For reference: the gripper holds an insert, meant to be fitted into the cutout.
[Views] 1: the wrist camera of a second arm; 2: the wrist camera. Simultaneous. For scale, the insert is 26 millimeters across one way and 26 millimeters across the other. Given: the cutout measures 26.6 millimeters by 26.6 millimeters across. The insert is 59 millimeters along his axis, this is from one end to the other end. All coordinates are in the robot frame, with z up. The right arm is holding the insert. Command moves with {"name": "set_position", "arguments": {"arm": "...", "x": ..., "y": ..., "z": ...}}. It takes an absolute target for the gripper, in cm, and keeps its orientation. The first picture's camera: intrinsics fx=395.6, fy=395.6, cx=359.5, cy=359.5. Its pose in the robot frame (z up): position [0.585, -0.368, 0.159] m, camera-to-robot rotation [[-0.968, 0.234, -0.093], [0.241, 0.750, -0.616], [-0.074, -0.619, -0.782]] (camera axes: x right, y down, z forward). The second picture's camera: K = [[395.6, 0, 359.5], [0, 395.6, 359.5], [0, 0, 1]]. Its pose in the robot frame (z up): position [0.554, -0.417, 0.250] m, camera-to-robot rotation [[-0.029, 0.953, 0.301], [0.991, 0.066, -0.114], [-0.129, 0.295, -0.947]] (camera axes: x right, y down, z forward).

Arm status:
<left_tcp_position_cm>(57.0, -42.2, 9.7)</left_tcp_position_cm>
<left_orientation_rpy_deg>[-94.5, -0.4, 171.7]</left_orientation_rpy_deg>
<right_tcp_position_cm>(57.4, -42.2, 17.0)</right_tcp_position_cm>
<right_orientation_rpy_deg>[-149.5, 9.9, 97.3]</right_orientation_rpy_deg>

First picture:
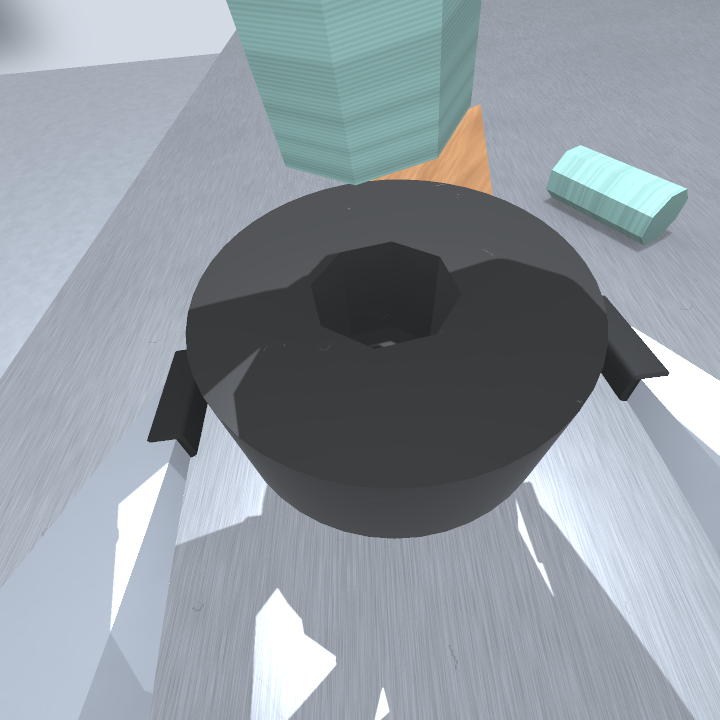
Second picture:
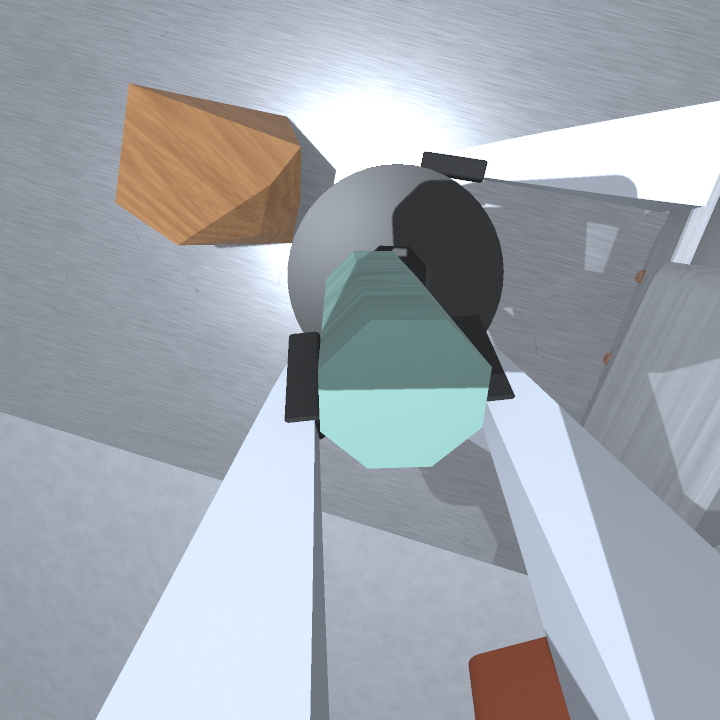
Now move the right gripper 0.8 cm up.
{"name": "set_position", "arguments": {"arm": "right", "x": 57.4, "y": -42.2, "z": 17.8}}
